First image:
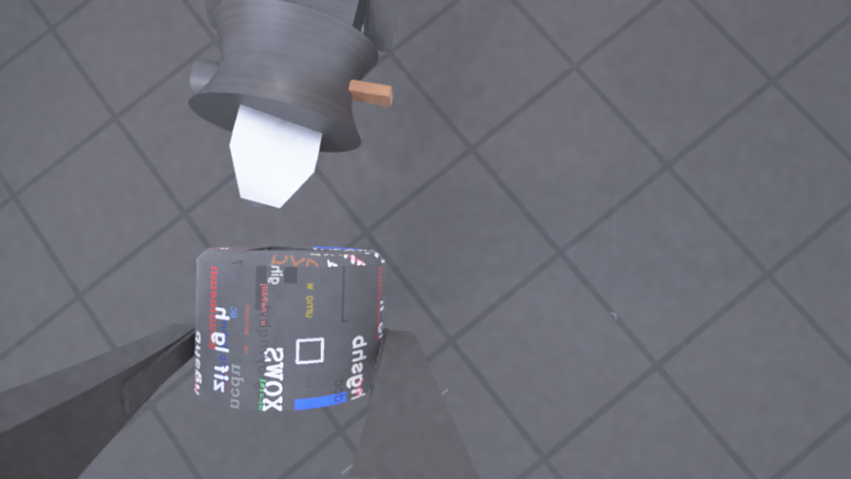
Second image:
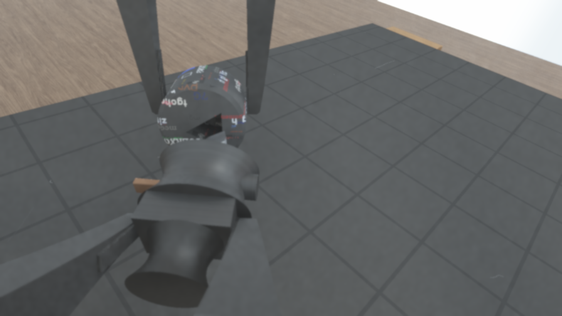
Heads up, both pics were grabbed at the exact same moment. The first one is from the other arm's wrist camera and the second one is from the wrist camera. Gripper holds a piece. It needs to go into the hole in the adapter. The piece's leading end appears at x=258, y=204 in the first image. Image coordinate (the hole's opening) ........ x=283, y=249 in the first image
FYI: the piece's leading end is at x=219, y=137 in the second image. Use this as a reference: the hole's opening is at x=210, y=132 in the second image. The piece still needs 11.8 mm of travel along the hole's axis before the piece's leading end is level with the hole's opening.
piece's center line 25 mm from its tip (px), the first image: x=279, y=116
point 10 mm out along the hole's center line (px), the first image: x=284, y=212
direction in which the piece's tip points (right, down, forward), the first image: [-0.17, 0.97, -0.17]
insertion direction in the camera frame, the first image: [-0.03, 1.00, 0.03]
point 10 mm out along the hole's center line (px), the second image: x=208, y=141
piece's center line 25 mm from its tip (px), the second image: x=208, y=172
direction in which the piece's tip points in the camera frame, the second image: [0.07, -0.68, 0.73]
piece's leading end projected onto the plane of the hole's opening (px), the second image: x=221, y=127
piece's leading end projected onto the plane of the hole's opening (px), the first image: x=257, y=248

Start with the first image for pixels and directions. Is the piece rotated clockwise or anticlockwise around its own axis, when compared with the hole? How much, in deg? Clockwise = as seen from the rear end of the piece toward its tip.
clockwise, 1 degree

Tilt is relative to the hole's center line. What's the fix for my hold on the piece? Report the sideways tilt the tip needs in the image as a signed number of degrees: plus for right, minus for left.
11°

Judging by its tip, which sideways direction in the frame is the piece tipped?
Left

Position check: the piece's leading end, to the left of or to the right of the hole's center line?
left

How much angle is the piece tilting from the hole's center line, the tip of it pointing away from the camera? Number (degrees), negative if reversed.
-9

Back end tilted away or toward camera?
away

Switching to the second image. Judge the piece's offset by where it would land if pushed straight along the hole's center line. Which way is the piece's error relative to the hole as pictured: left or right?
Right
